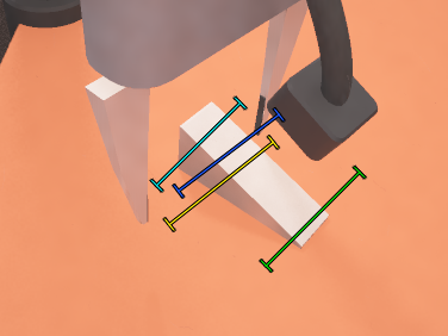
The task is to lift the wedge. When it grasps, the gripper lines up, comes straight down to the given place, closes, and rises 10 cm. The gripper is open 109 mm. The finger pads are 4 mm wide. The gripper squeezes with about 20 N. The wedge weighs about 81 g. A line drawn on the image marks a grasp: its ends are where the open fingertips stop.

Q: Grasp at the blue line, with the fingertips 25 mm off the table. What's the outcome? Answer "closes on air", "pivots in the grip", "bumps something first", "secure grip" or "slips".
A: secure grip
